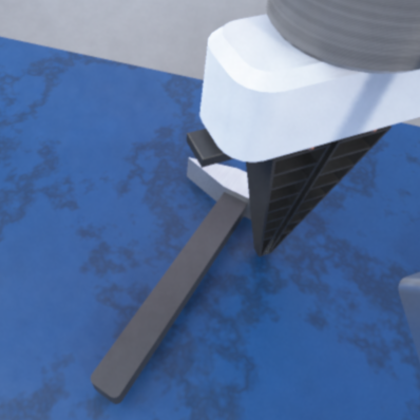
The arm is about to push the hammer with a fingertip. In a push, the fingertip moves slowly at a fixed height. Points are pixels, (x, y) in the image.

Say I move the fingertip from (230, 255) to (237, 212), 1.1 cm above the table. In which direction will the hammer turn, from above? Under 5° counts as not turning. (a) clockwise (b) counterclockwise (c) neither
a
